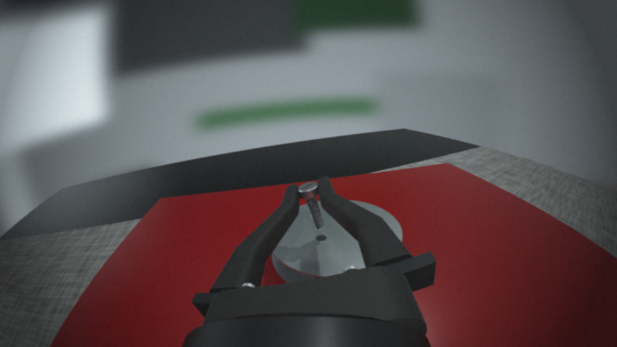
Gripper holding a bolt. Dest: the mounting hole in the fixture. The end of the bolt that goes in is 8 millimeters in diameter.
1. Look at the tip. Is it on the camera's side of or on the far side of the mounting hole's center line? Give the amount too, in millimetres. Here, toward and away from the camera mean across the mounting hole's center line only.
1.3 mm to the camera's side
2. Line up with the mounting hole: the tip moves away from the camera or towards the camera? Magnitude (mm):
1.3 mm away
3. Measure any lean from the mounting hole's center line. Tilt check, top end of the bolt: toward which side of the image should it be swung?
Right
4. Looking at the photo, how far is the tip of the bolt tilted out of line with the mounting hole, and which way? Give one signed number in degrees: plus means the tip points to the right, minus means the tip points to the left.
11°
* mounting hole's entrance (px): [321, 237]
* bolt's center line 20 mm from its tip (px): [313, 204]
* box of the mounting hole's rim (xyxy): [315, 234, 326, 241]
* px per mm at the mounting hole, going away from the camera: 0.7
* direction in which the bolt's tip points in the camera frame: [0.26, 0.91, 0.31]
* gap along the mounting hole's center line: 11.3 mm
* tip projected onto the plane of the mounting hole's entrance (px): [320, 238]
